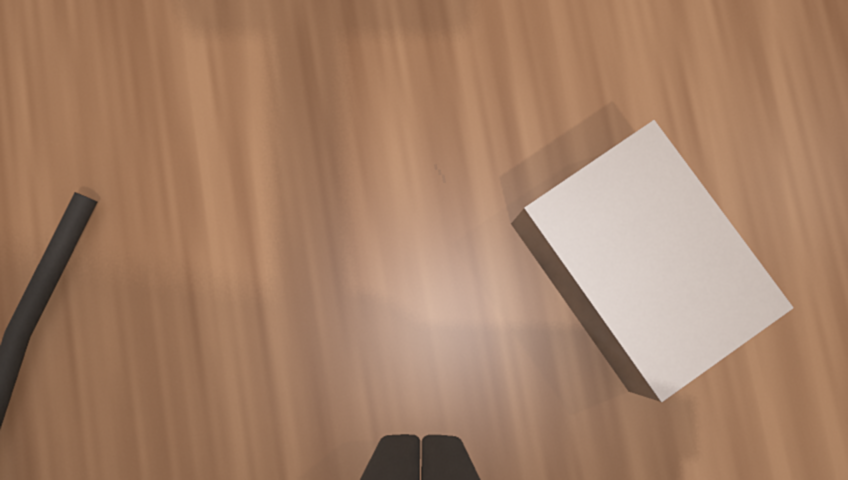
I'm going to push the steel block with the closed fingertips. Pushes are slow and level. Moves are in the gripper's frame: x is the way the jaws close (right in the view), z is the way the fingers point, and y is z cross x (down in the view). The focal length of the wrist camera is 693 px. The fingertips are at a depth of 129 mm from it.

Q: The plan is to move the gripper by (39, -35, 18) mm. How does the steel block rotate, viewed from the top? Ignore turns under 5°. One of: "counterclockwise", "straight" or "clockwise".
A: clockwise

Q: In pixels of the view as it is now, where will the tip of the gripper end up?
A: (624, 236)
